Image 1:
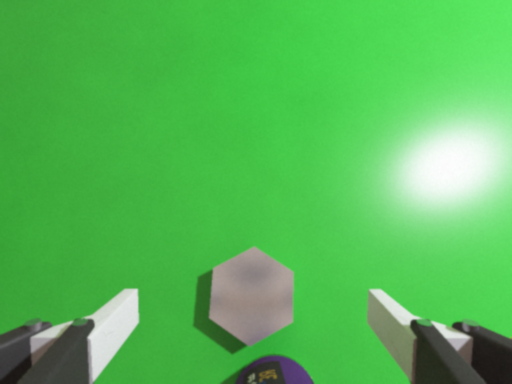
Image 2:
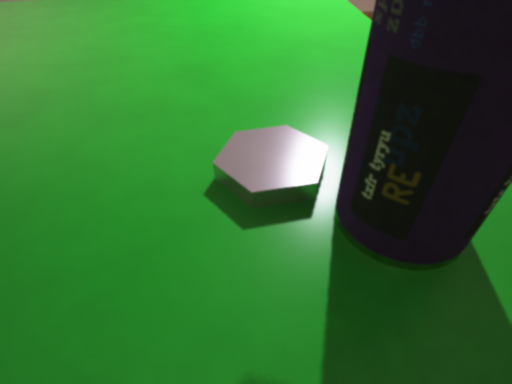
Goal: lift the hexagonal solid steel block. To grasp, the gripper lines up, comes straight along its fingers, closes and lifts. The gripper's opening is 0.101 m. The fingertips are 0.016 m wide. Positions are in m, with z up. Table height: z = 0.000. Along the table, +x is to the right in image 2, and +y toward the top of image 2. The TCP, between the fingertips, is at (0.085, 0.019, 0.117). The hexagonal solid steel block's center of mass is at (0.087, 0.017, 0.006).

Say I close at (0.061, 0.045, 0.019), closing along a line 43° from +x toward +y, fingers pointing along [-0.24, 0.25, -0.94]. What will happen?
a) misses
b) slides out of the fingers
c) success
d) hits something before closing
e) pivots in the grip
a
